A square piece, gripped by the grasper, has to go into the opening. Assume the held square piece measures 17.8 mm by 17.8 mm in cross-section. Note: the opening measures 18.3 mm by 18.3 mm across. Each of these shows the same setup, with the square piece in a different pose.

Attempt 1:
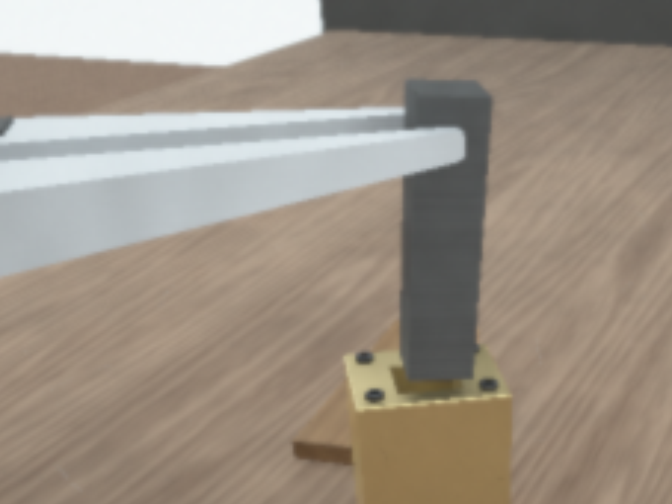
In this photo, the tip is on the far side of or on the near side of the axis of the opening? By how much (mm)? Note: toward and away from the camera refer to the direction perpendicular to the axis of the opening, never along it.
1.6 mm to the near side

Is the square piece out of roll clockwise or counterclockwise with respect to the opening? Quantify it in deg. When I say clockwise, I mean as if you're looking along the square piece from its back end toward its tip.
0.0°

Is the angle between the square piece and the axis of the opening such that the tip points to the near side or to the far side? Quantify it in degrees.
0.1° to the near side

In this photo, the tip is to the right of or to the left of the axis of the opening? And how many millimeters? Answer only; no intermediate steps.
2.8 mm right

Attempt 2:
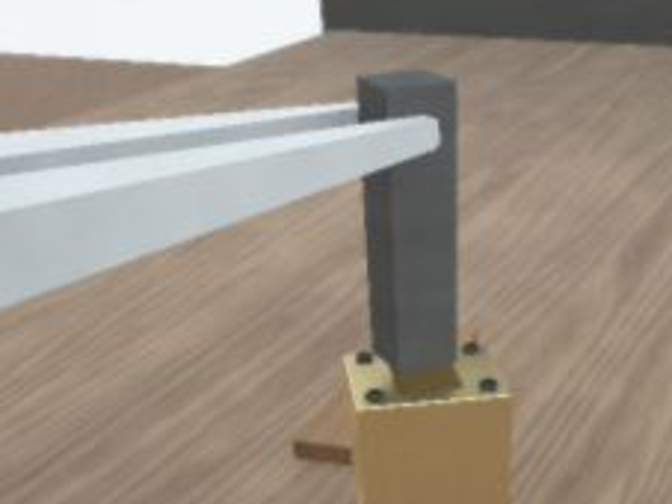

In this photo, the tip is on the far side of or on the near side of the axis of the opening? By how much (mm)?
2.1 mm to the far side

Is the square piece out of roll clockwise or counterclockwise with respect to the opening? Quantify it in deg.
17.3° counterclockwise

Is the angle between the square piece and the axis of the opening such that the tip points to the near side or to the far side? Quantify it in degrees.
0.0°

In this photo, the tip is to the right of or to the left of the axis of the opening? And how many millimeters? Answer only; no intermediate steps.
2.9 mm left

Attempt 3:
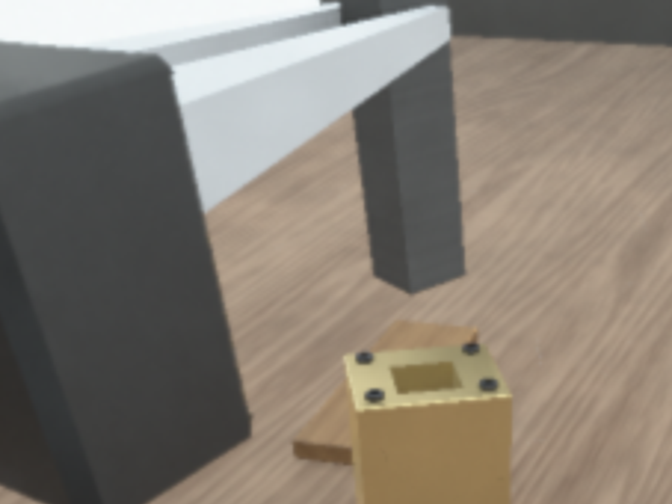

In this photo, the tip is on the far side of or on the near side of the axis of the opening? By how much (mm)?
5.0 mm to the far side

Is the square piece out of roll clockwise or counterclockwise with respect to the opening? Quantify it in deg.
26.4° counterclockwise

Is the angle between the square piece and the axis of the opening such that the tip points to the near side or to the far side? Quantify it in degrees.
1.9° to the far side

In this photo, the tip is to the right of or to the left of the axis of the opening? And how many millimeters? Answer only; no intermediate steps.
0.8 mm left

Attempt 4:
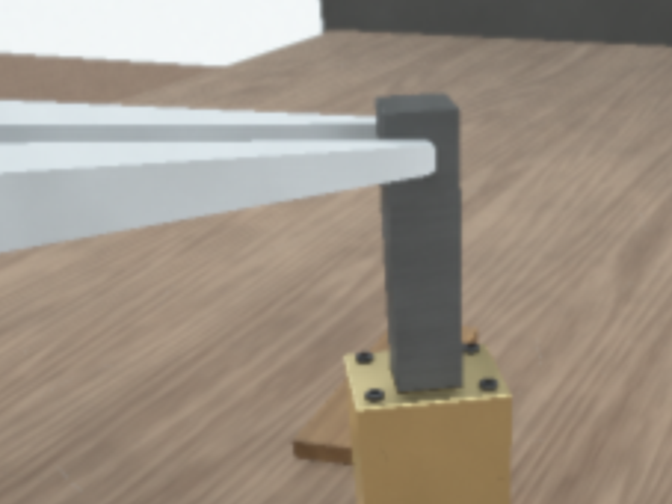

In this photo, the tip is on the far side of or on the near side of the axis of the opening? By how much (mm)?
0.0 mm

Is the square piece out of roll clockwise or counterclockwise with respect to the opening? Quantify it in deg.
0.0°

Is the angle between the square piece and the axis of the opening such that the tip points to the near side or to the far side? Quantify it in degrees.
0.0°

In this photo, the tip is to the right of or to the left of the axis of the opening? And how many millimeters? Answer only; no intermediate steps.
0.0 mm
